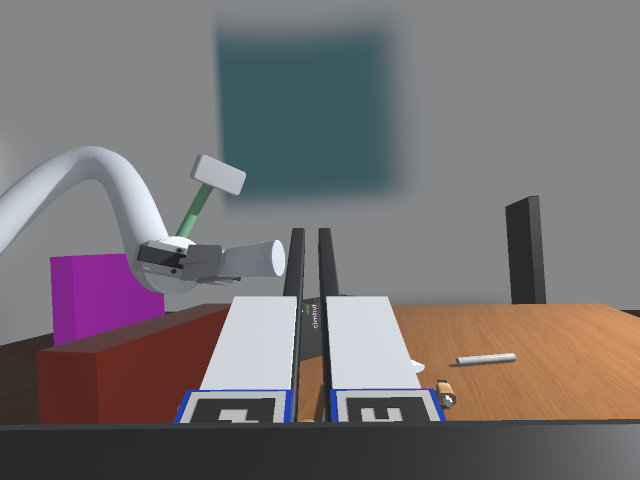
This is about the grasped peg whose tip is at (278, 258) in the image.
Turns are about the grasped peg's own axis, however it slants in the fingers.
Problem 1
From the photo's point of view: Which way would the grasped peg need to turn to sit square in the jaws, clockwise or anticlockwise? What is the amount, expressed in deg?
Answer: Clockwise, 17°
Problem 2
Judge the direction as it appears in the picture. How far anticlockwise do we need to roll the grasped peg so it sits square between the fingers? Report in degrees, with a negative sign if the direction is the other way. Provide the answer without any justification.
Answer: -17
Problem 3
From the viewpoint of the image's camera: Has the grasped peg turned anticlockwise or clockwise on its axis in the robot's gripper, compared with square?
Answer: Anticlockwise
